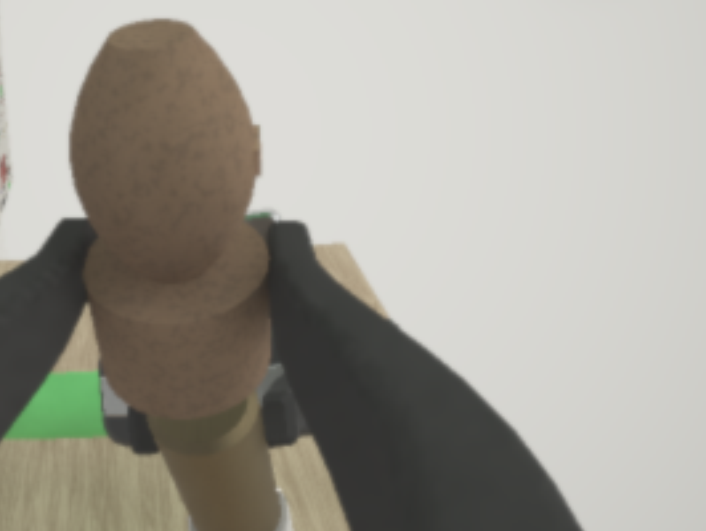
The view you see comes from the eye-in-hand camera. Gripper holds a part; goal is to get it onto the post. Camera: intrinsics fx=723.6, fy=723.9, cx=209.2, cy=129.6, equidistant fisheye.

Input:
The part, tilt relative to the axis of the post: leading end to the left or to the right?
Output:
Left

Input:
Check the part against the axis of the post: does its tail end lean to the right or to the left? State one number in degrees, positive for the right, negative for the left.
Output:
7

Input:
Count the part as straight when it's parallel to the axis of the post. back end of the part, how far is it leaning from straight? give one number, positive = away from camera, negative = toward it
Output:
+5°

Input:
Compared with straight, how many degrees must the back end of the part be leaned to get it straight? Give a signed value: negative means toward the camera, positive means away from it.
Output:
-5°

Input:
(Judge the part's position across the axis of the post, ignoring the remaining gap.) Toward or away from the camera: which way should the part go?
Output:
Away from the camera

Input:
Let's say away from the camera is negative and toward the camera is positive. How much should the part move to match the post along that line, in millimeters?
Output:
-5.5 mm
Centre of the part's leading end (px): [186, 356]
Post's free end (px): [200, 402]
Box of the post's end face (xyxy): [154, 365, 247, 442]
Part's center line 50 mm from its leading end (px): [158, 108]
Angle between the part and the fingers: 74°
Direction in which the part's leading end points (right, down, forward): [0.06, 0.88, 0.47]
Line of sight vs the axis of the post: 35°
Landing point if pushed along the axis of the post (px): [207, 423]
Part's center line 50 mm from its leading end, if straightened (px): [119, 132]
